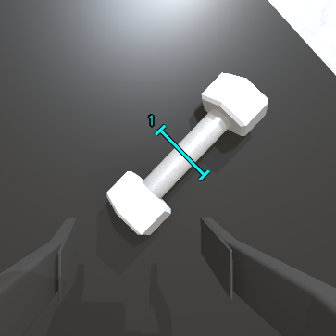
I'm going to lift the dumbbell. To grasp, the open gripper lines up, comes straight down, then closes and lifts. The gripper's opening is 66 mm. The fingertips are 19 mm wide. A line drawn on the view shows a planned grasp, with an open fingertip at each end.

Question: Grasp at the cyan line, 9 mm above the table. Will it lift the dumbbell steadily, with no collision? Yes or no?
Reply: Yes
